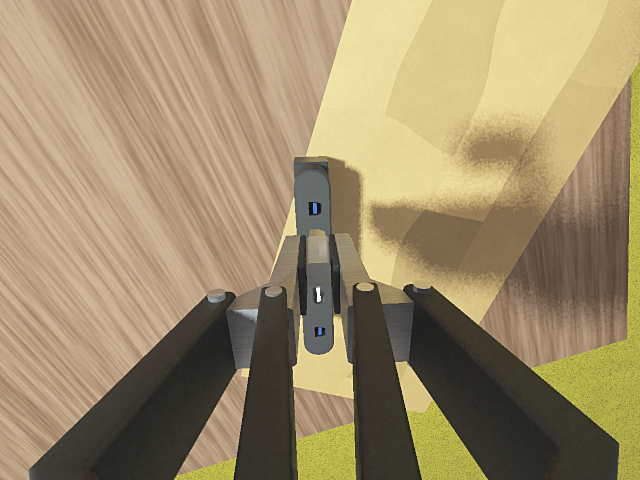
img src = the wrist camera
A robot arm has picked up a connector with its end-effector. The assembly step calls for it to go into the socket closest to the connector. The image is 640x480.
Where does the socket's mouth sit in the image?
(315, 208)
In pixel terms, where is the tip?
(317, 236)
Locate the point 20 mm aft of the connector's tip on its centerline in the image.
(318, 253)
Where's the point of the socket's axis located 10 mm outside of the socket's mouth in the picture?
(315, 213)
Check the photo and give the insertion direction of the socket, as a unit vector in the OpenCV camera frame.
[-0.04, -0.37, 0.93]
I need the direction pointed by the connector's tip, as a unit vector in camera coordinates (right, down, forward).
[-0.02, -0.36, 0.93]
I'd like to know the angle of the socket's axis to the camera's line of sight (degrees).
16°
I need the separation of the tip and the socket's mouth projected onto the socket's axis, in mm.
39.1 mm
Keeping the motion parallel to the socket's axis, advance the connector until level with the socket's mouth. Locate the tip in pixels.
(315, 213)
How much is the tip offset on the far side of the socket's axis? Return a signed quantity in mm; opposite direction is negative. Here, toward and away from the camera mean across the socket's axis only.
2.8
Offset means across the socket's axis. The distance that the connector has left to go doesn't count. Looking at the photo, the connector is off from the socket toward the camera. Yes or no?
No
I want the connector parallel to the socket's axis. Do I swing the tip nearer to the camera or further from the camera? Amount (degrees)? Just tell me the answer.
nearer, 1°
